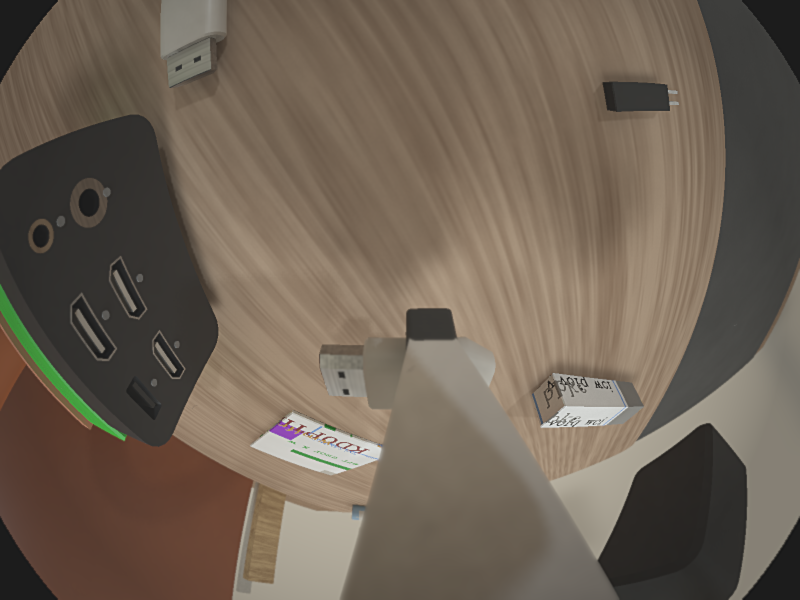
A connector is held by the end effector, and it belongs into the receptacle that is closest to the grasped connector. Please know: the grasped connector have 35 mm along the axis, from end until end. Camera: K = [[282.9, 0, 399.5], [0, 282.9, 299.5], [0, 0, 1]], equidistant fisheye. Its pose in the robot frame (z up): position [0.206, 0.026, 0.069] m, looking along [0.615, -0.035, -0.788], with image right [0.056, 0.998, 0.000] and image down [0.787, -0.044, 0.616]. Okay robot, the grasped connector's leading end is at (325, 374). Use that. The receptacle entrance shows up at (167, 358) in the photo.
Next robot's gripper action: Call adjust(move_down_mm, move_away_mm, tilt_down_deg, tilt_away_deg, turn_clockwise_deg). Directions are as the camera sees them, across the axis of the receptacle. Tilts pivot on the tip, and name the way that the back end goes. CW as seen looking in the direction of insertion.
adjust(-0.1, -0.1, 0, 0, 0)
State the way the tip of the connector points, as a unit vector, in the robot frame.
[-0.06, -1.00, 0.00]
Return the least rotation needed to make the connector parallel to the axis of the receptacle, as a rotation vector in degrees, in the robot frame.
[0, 0, 0]
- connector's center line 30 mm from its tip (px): (467, 374)
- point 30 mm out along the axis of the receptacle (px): (255, 369)
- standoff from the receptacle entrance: 47 mm
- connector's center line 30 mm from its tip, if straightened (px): (467, 374)
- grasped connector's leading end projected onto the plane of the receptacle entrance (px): (167, 358)
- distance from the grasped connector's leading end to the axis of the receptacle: 0 mm
